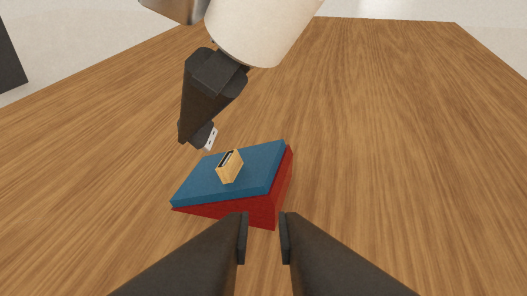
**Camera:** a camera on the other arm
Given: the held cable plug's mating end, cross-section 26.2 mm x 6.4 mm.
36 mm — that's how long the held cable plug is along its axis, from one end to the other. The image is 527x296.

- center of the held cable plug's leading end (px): (212, 141)
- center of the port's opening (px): (226, 158)
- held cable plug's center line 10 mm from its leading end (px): (204, 134)
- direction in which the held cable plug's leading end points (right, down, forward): [0.60, 0.60, 0.53]
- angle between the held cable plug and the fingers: 67°
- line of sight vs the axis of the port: 66°

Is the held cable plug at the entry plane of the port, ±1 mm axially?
no
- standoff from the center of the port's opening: 18.9 mm
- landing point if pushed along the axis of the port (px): (221, 158)

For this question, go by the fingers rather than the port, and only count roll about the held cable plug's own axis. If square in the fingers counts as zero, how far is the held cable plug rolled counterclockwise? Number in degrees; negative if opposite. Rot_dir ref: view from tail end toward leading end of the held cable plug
-1

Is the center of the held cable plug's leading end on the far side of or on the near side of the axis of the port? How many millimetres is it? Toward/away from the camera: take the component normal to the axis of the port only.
Can't tell exactly from this view: somewhere between 1.0 mm to the far side and 11.0 mm to the far side. A closer look or another angle would help.

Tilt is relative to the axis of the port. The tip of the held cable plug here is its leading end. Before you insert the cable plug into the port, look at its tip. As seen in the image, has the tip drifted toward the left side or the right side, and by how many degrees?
The right side, 18 degrees

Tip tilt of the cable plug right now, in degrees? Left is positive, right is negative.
-18°

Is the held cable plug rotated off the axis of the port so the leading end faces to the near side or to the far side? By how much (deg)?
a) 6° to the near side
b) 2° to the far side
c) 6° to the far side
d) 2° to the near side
c

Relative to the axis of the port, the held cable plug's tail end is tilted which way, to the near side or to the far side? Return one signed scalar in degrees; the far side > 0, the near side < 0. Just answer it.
-6

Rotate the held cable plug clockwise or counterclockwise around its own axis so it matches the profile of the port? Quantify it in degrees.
counterclockwise, 5°
